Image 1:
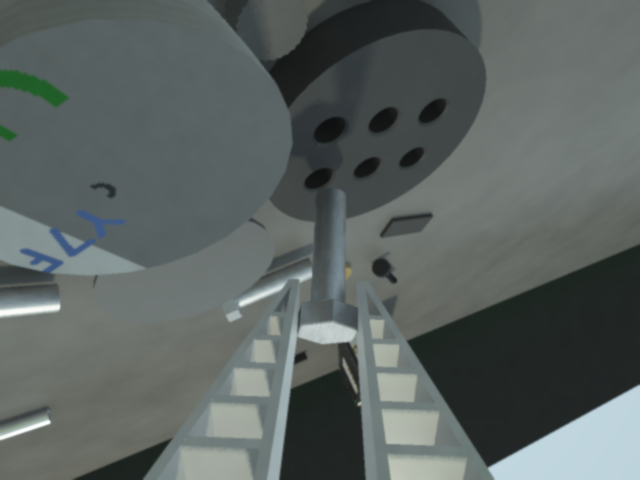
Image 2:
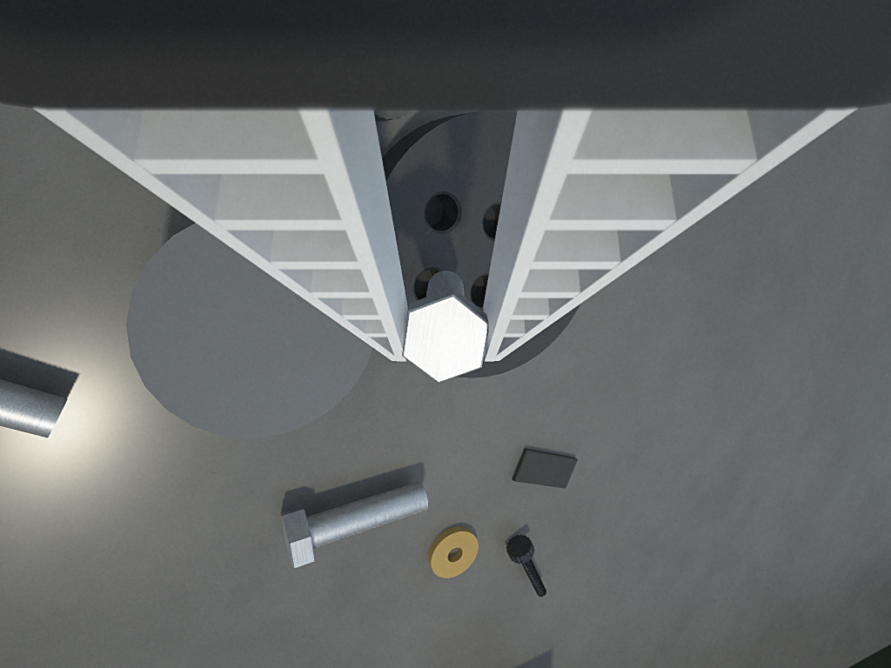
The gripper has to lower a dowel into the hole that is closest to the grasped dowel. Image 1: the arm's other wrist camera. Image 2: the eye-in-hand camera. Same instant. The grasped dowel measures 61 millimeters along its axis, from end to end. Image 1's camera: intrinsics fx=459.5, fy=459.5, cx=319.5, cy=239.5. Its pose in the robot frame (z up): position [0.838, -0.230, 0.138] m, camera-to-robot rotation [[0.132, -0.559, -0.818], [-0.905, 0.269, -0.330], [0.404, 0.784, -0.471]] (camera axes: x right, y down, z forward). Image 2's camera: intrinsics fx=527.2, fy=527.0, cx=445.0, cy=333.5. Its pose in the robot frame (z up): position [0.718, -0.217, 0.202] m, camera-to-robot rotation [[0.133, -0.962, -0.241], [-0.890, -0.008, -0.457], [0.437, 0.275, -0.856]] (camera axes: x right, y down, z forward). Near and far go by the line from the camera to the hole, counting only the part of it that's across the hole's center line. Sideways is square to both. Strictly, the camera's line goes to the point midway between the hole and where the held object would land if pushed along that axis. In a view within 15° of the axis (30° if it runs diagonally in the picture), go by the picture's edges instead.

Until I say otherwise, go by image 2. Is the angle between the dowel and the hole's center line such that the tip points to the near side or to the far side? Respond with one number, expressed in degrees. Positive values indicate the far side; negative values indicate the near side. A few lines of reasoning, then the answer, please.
Tip at (445, 288)
50 mm back along its center line: (445, 327)
If it were straight, that would be at (522, 323)
The difference has a component of 57.5 px to the near side
At about 2.96 px/mm, that's 57.5 / 2.96 = 19.4 mm
Its back end leans asin(19.4 / 50) = 23° that way, so its tip points to the far side
Answer: 23

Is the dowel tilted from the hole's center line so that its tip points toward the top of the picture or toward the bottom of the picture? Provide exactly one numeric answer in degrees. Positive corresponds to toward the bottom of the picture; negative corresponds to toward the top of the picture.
-12

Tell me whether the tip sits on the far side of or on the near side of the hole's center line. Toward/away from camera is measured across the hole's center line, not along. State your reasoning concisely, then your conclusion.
Image 2: tip at (445, 288), hole at (431, 287)
Image 1: tip at (330, 197), hole at (319, 180)
Let g be the gap along the axis, d the offset away from image 2's camera, and s the offset downward in image 2
s ≈ -1.9 mm
In image 2 it looks 4.7 mm out along the axis: 0.46 g + 0.89 d + 0.01 s = 4.7
In image 1 it looks 8.7 mm out along the axis: 0.82 g + 0.41 d + 0.4 s = 8.7
Solving: g = 12.0 mm, d = -0.9 mm
Answer: Near side
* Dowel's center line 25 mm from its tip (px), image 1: (329, 247)
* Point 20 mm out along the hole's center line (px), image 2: (455, 298)
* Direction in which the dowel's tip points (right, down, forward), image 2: [0.00, -0.30, 0.95]
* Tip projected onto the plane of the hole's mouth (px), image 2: (432, 282)
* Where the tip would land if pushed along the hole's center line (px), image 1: (319, 177)

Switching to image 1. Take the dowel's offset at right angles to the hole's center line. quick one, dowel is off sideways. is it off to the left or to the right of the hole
to the right
